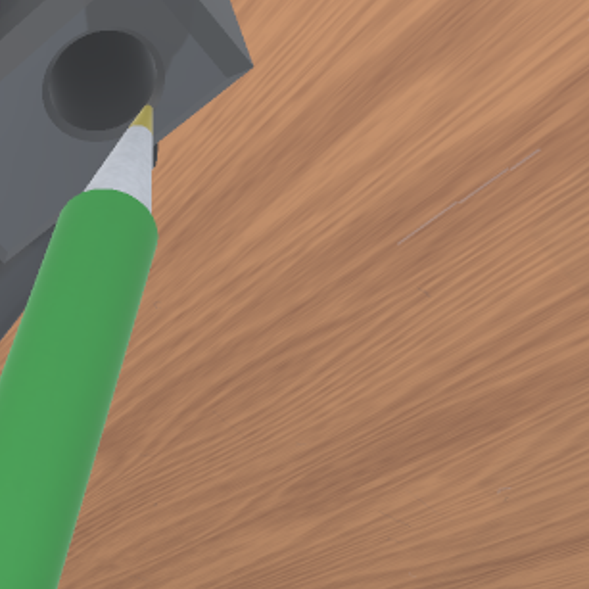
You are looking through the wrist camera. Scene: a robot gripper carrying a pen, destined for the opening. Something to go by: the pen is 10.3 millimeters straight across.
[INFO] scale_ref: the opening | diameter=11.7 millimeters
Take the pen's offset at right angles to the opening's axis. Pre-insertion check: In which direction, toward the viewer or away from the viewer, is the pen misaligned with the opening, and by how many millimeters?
Away from the viewer, 4.2 mm

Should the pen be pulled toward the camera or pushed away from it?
pulled

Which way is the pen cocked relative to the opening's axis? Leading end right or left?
right

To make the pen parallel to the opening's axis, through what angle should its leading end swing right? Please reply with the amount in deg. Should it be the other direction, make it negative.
-17.3
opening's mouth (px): (103, 86)
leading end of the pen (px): (147, 109)
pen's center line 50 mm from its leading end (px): (49, 407)

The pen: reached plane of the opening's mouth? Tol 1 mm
yes
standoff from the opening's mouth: 0.3 mm
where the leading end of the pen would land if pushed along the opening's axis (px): (147, 107)
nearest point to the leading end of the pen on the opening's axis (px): (103, 87)
